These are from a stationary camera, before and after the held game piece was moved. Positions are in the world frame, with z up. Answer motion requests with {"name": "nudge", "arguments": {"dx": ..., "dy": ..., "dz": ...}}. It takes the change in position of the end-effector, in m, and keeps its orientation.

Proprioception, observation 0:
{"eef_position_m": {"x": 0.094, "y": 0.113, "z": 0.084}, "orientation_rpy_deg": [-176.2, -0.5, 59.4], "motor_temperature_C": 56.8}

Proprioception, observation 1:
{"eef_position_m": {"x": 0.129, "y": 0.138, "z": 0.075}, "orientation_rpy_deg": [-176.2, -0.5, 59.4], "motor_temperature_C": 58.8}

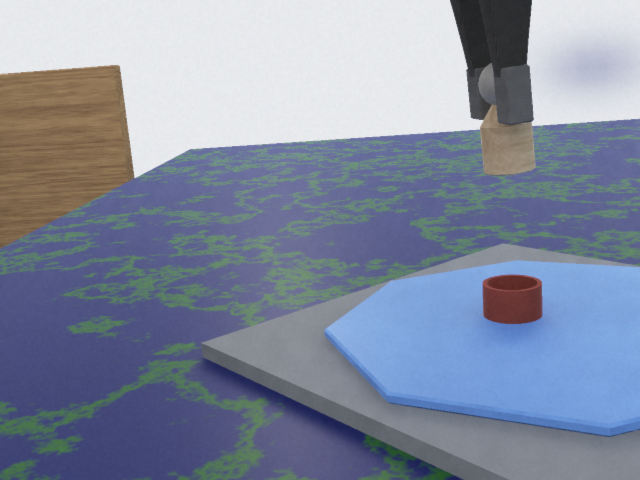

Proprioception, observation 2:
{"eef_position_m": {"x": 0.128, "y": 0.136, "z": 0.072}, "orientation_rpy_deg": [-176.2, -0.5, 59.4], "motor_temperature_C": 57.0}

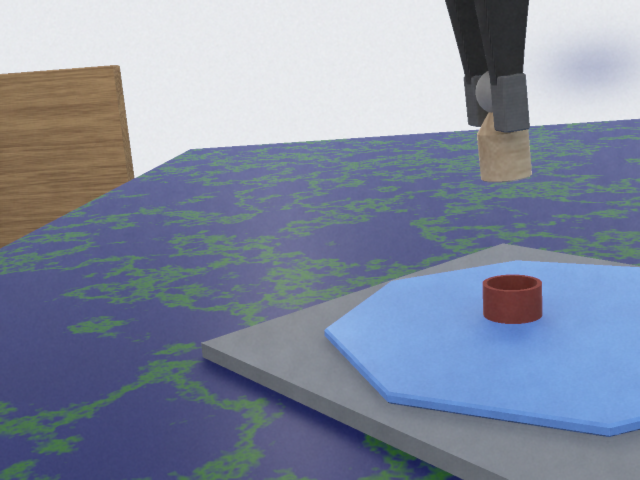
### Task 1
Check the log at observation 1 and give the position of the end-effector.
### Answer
{"x": 0.129, "y": 0.138, "z": 0.075}
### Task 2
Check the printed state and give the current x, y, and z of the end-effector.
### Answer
{"x": 0.128, "y": 0.136, "z": 0.072}
